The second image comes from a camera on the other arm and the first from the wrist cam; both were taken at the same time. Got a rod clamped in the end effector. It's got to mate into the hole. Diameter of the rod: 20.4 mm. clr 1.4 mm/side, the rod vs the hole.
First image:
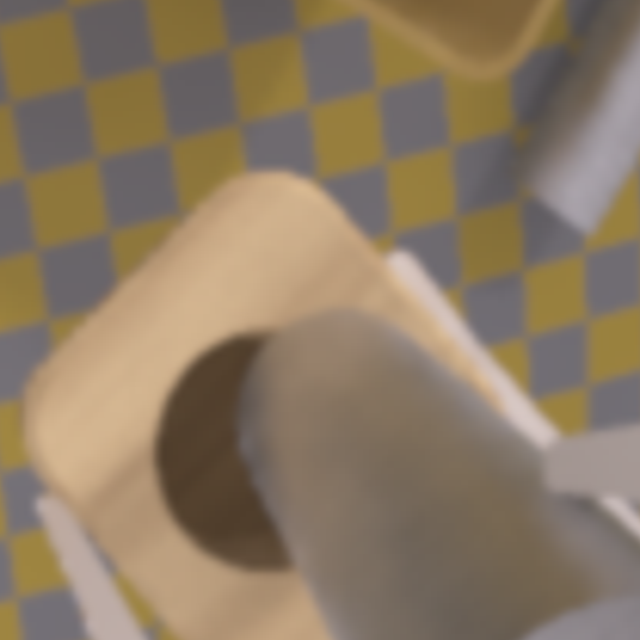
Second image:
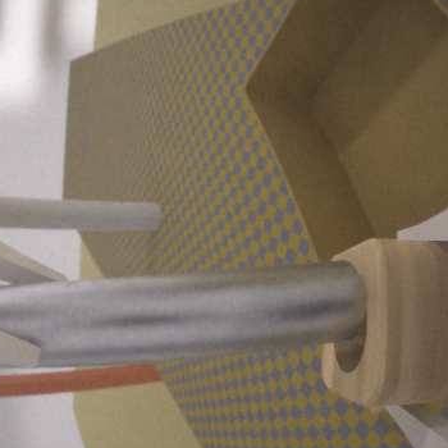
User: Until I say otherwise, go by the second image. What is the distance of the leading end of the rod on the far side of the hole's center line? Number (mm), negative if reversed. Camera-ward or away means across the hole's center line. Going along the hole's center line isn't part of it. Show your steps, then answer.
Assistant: Tip at [344, 300], hole at [348, 328]
Gap along the axis ≈ 2.2 mm
Pushed straight in, it lands at [352, 300]
Its miss has a component of 2.9 px closer to the camera
Scale that way ≈ 1.46 px/mm
Offset = 2.9 / 1.46 = 2.0 mm
Answer: -2.0
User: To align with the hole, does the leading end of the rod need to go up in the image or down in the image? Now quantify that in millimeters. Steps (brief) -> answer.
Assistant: Tip at [344, 300], hole at [348, 328]
Gap along the axis ≈ 2.2 mm
Pushed straight in, it lands at [352, 300]
Its miss has a component of 28.1 px up in the image
Scale that way ≈ 3.92 px/mm
Offset = 28.1 / 3.92 = 7.2 mm
Answer: 7.2 mm down
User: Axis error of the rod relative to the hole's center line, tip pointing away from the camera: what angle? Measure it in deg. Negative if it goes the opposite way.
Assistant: 7
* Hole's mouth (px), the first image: [269, 450]
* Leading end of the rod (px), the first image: [339, 416]
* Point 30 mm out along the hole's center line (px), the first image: [317, 465]
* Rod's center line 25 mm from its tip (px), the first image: [385, 476]
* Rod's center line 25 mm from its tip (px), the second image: [254, 310]
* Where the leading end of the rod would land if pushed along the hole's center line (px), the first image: [335, 415]
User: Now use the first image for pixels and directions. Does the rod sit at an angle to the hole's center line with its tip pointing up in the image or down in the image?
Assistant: Up
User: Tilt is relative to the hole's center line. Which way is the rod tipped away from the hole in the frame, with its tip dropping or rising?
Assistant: rising
